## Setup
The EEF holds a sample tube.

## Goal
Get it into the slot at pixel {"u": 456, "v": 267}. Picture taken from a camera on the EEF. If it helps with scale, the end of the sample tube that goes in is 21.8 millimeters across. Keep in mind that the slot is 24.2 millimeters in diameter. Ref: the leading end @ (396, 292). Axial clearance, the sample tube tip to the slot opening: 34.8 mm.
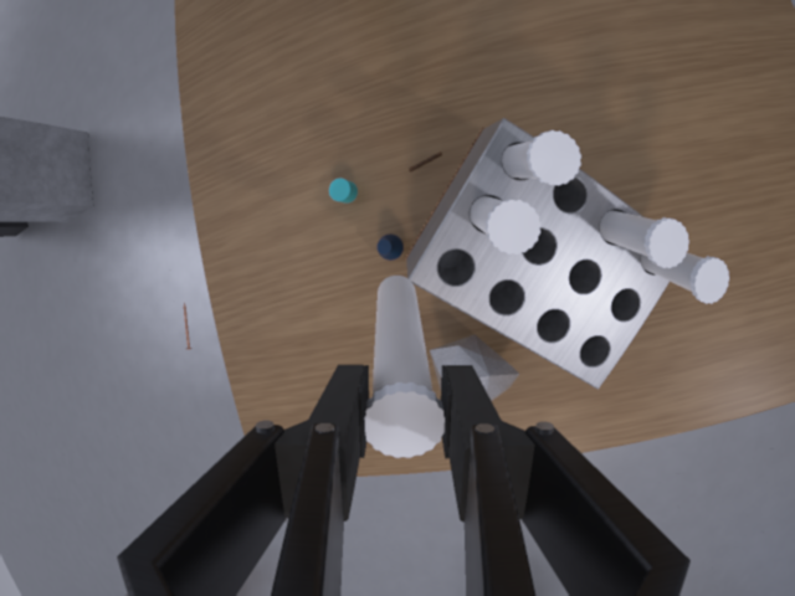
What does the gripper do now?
Tilt the sample tube's tail end 2 degrees left and 5 degrees up in the image, pivoting on its leading end. Shift the sample tube 38 mm right and 8 mm up in the image. Then slide it straight in.
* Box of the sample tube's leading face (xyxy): [379, 276, 413, 308]
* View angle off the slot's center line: 13 degrees
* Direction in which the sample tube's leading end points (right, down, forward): [-0.02, -0.35, 0.94]
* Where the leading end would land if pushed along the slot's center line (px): (397, 279)
